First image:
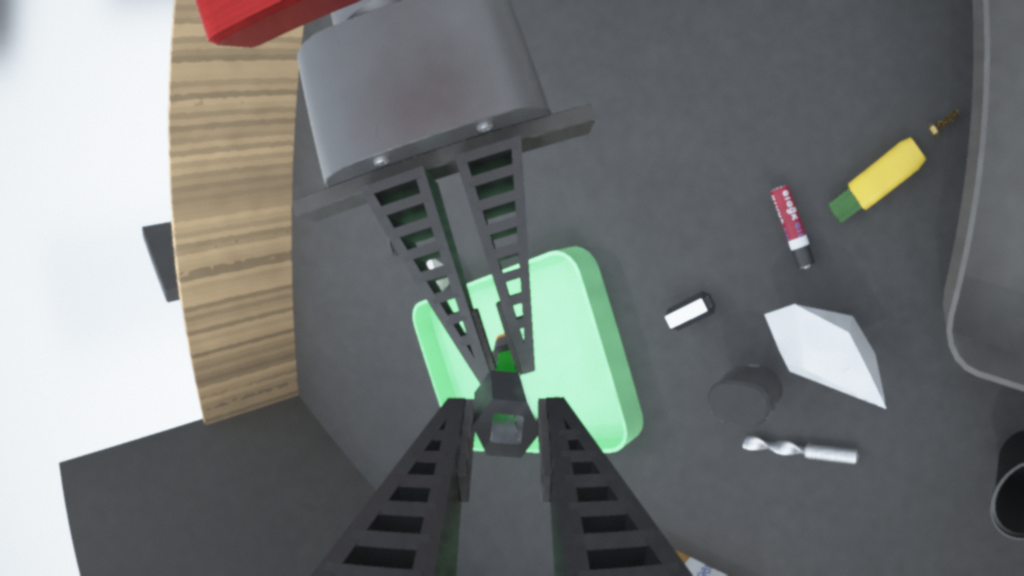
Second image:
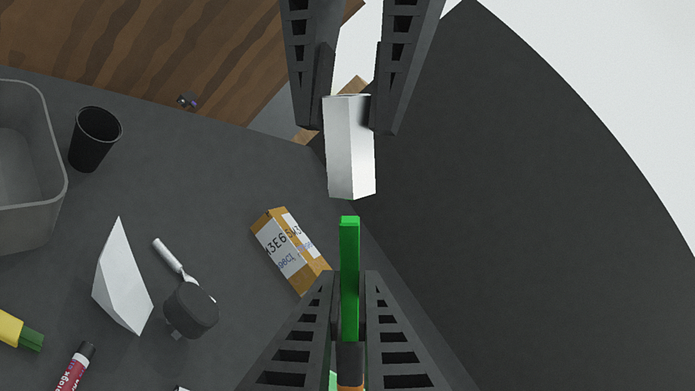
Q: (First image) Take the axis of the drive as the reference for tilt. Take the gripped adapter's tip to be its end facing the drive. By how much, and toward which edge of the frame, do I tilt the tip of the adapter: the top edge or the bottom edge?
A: 2° toward the bottom edge
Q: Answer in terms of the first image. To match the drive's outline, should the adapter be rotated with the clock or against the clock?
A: against
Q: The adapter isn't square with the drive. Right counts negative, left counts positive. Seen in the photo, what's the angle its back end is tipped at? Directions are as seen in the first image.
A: -3°
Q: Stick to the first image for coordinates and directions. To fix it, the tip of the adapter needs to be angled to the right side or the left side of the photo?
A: It needs to be angled to the right side.
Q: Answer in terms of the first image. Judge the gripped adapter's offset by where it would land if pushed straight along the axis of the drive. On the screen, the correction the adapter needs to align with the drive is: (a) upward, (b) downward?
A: (b) downward
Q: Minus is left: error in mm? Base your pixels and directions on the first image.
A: -1.0 mm
